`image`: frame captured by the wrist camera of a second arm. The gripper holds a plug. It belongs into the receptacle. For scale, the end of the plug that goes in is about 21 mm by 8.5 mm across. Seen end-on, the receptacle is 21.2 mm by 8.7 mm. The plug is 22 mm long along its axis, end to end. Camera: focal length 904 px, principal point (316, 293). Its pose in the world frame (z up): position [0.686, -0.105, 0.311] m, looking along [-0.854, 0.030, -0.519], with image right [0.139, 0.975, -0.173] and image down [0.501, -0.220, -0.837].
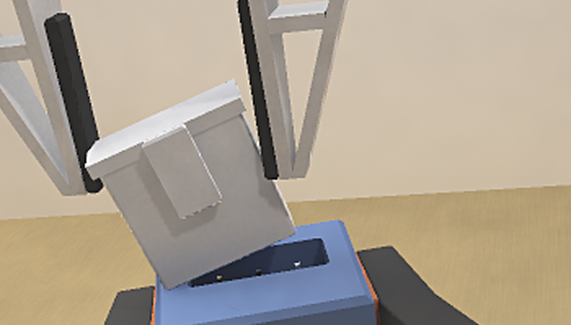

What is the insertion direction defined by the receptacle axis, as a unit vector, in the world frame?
[0.00, -0.06, -1.00]

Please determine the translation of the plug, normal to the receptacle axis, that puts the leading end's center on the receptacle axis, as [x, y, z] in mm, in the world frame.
[-0.4, 3.8, -0.2]

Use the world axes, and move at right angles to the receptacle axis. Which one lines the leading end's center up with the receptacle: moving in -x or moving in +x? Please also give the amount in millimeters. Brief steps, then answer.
Move right ≈ 3.8 mm, along [-0.01, 1.00, -0.06]
Move away from the camera ≈ 0.4 mm, along [-1.00, -0.01, 0.00]
x: 3.8 × -0.01 + 0.4 × -1.0 = -0.4 mm
Answer: -x, 0.4 mm

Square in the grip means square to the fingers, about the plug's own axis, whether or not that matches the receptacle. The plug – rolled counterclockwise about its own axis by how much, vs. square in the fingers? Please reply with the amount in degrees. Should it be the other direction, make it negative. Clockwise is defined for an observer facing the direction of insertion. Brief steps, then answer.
Across its leading end, its midline runs from (164, 279) to (293, 222)
Square in the fingers, that would run from (166, 268) to (293, 232)
So it's rolled about 17° counterclockwise
Answer: 17

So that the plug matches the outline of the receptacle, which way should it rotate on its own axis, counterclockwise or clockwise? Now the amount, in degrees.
Clockwise, 2°

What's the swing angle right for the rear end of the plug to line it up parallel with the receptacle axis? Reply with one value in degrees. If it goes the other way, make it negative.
15

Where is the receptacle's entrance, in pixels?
(256, 261)

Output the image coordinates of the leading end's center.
(228, 250)

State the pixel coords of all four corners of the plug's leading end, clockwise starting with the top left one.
(163, 266), (289, 210), (297, 234), (165, 293)

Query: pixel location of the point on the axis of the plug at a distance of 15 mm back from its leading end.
(184, 164)

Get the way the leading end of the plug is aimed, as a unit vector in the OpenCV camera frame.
[0.37, 0.78, 0.51]

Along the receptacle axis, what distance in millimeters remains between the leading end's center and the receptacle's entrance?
2.8 mm

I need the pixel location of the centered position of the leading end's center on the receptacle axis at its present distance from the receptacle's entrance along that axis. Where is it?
(253, 245)

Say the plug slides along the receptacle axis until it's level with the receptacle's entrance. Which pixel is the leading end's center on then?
(231, 267)
